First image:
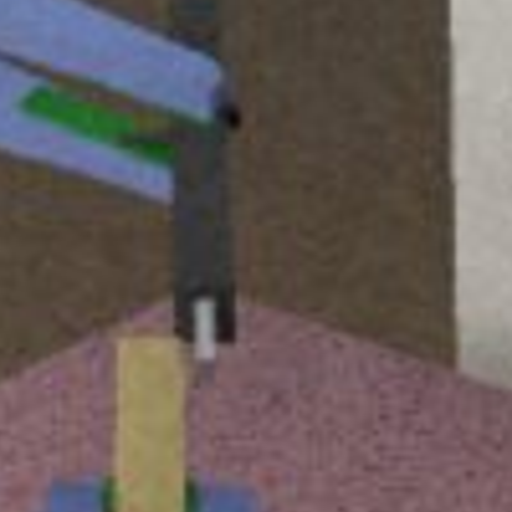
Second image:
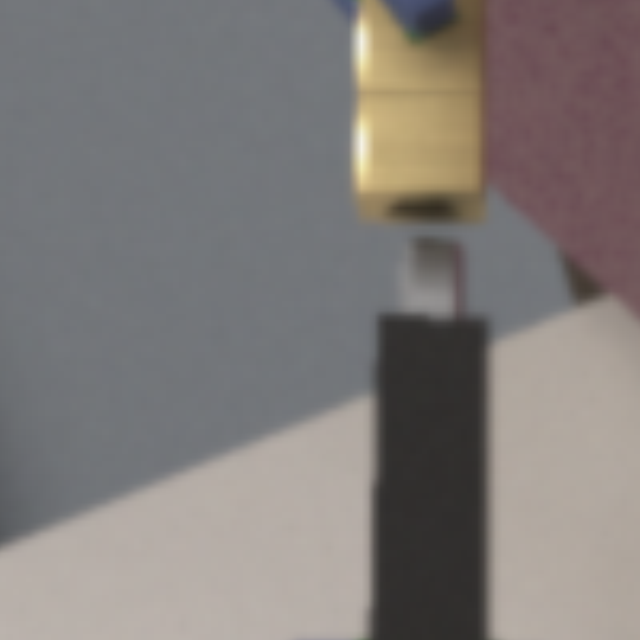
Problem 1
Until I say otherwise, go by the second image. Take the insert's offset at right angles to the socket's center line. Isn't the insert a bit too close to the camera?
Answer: No
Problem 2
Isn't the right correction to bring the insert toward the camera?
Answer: Yes
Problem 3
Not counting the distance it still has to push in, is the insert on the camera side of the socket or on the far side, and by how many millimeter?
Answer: On the far side, 5.4 mm.
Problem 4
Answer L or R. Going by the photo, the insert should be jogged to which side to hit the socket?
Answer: L
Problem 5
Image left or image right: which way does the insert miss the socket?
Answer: Image right
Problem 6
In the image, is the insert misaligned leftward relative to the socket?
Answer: No
